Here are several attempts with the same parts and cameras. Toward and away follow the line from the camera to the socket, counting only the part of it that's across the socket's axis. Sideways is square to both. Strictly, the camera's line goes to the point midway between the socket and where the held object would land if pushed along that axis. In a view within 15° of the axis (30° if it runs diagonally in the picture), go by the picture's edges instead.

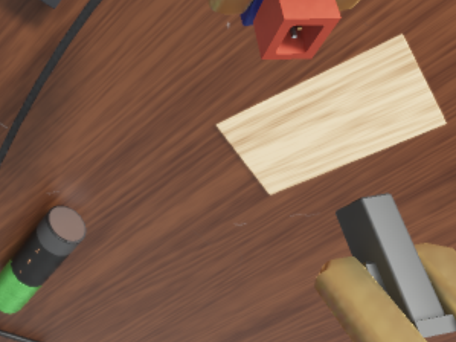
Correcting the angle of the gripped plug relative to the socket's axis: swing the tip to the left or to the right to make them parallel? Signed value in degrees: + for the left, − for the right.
-6.5

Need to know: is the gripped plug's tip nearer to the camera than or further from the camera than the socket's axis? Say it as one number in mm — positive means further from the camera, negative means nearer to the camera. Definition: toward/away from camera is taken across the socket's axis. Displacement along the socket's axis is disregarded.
4.2

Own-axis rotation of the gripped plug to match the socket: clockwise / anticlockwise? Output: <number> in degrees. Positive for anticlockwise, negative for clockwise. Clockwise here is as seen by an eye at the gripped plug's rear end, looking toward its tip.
3.3

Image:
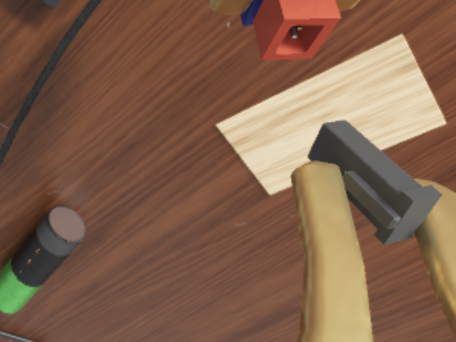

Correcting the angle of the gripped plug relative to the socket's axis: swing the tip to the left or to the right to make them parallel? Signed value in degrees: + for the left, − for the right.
-26.2

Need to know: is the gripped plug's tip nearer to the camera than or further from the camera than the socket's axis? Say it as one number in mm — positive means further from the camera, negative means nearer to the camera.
9.0

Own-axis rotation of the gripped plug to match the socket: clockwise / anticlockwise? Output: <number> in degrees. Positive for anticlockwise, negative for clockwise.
10.1

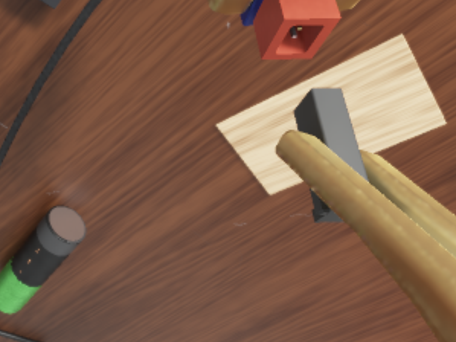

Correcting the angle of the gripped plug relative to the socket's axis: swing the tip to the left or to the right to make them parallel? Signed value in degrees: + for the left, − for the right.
0.4

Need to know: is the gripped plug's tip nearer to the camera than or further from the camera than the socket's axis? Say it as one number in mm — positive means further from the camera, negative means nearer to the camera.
-0.1

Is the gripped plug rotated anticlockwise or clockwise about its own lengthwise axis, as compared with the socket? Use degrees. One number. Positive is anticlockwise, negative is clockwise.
0.0

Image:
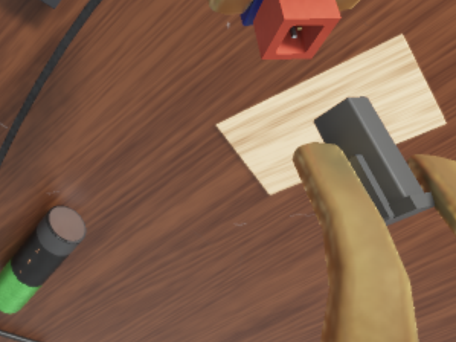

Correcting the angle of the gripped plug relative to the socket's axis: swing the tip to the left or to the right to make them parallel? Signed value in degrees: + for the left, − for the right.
-11.5

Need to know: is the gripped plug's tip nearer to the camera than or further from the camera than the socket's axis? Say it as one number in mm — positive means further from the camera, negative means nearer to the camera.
3.7

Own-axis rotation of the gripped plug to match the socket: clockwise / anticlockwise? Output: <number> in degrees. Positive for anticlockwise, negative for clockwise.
23.1

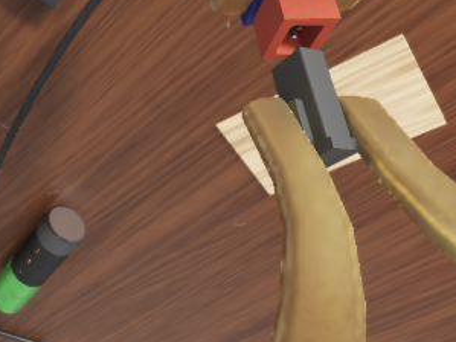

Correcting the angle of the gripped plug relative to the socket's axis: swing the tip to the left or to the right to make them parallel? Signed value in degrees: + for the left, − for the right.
-1.7

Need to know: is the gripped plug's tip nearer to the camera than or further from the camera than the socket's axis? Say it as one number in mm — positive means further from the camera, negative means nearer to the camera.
2.3

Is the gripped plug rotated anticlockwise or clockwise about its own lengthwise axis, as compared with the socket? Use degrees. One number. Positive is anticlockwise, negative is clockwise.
-18.4

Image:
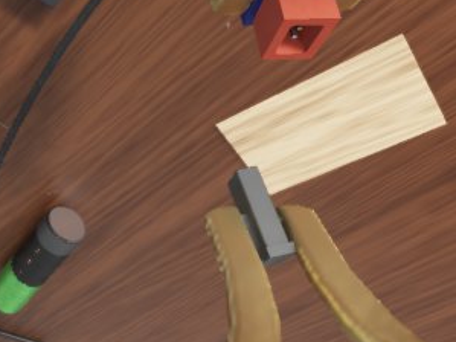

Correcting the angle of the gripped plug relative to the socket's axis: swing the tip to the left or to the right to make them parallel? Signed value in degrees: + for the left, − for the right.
-10.5

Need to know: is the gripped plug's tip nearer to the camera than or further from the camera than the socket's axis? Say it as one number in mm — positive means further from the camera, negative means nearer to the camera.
30.0

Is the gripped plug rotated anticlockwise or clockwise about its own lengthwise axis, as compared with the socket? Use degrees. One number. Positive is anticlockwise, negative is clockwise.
0.0
